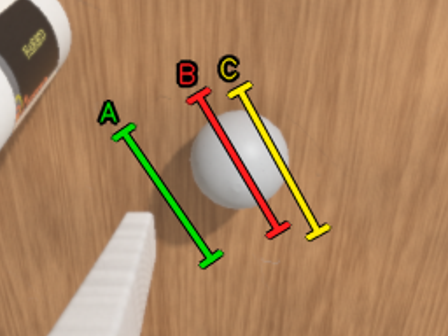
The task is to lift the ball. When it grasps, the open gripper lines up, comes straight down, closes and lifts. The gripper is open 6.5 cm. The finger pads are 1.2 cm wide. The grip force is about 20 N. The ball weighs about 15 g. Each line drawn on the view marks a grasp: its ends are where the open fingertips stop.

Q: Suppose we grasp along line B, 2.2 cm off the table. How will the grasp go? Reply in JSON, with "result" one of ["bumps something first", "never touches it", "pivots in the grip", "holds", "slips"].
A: {"result": "holds"}
